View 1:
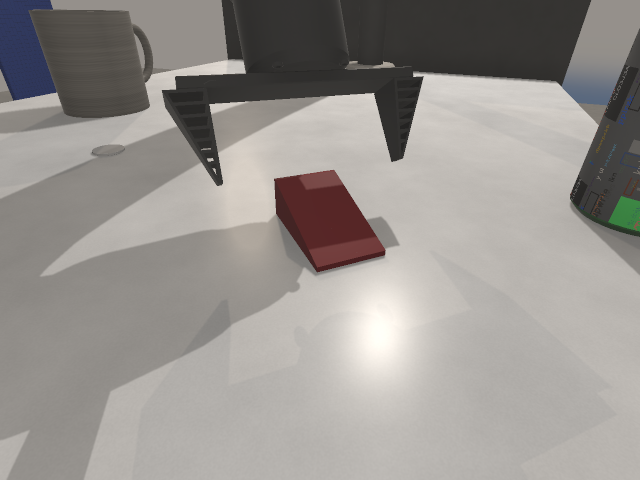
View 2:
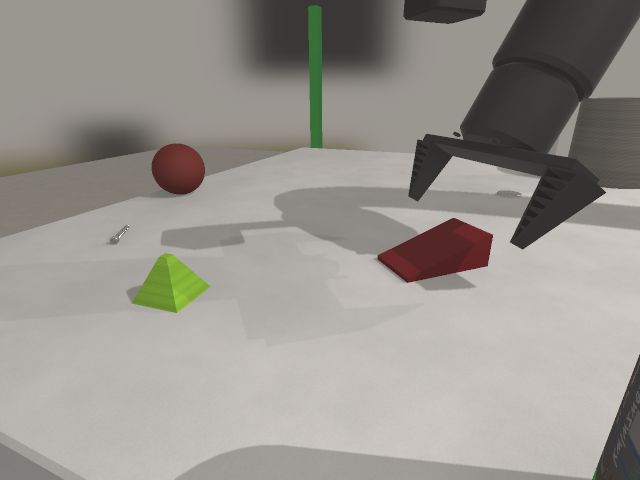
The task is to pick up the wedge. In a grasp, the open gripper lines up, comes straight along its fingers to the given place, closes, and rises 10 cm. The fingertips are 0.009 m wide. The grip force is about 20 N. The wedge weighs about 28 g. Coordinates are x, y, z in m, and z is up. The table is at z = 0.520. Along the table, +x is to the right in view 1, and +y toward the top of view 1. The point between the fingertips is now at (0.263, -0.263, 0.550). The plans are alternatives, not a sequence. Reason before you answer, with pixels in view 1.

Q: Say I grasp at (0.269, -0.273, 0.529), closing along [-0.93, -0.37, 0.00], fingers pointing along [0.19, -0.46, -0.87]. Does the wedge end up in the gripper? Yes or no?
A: Open fingertips: (235, 231) and (403, 201)
Their height above the table: 0.009 m
Way in: clear.
The fingers overlap it by 0.013 m from their tips.
Width at the pads: 0.037 m
Once gripped, the pads press on it head-on.
Weight: about 28 g
Center of mass: (320, 213)
The pads can hold that.
Answer: Yes

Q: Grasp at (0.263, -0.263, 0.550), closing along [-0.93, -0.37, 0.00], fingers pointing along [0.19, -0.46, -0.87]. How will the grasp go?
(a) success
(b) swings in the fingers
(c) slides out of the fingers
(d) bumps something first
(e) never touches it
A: Open fingertips: (222, 184) and (395, 160)
Their height above the table: 0.030 m
Way in: clear.
Between the pads: nothing. They close 0.011 m to the side of it.
Answer: e

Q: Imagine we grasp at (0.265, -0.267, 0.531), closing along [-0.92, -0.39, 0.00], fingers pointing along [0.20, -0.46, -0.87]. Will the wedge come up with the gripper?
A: Open fingertips: (228, 222) and (394, 192)
Their height above the table: 0.011 m
Way in: clear.
The fingers overlap it by 0.013 m from their tips.
Width at the pads: 0.037 m
Once gripped, the pads press on it head-on.
Weight: about 28 g
Center of mass: (320, 213)
The pads can hold that.
Answer: Yes
